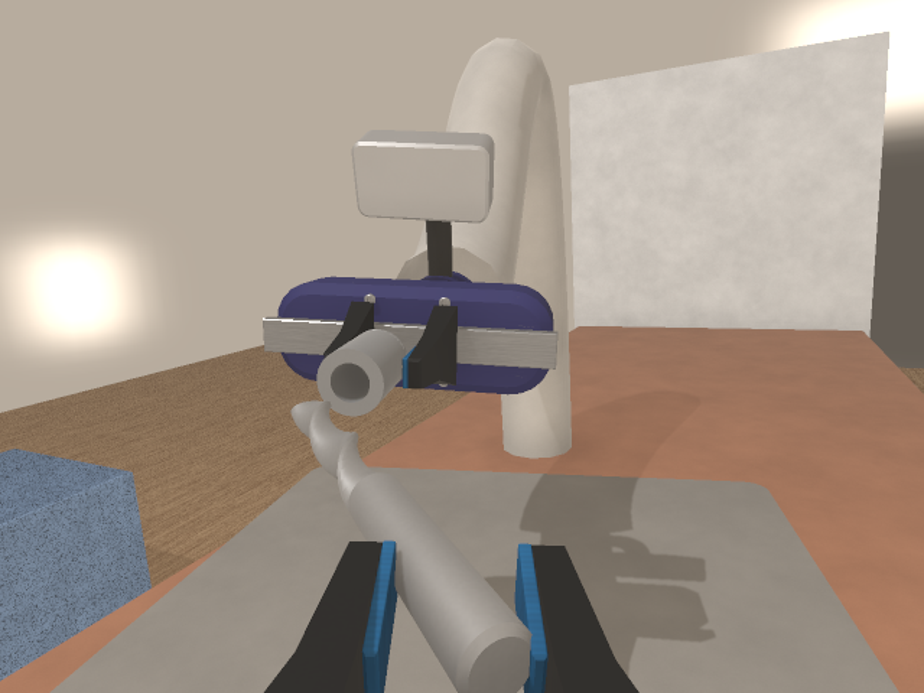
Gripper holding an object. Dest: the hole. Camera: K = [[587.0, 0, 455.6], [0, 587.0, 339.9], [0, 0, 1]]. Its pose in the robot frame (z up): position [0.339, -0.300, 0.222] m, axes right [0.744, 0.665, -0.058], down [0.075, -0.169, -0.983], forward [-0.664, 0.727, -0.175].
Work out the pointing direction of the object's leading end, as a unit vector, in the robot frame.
[-0.92, 0.39, 0.04]

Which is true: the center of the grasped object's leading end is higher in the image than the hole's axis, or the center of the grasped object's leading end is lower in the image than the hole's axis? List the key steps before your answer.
Leading end at [310, 409], hole at [349, 383]
Gap along the axis ≈ 20.0 mm
Pushed straight in, it lands at [335, 389]
Its miss has a component of 6.9 px down in the image
Scale that way ≈ 2.93 px/mm
Offset = 6.9 / 2.93 = 2.4 mm
Answer: Lower

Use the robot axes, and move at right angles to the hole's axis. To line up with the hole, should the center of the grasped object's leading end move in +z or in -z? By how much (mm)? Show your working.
Move right ≈ 5.2 mm, along [0.85, 0.53, -0.06]
Move down in the image ≈ -2.4 mm, along [-0.07, 0.00, -1.00]
z: 5.2 × -0.06 + -2.4 × -1.0 = 2.1 mm
Answer: +z, 2.1 mm

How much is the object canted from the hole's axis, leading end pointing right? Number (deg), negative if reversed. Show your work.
Leading end at [310, 409]
50 mm back along its center line: [357, 473]
If it were straight, that would be at [215, 486]
The difference has a component of 124.0 px right
At about 4.33 px/mm, that's 124.0 / 4.33 = 28.6 mm
Its tail end leans asin(28.6 / 50) = 35° that way, so its leading end points left
Answer: -35

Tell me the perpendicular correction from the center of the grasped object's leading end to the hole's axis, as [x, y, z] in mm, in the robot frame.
[4.5, 2.7, 2.0]

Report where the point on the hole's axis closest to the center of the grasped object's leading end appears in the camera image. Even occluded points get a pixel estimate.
[326, 402]
